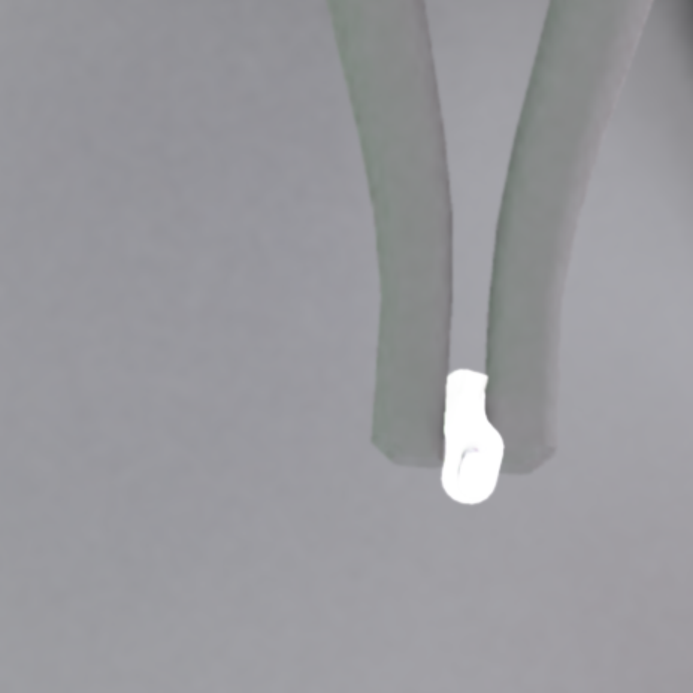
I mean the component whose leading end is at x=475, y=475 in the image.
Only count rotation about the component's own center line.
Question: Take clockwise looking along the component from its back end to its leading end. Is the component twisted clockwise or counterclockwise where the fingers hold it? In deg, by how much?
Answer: Counterclockwise, 10°
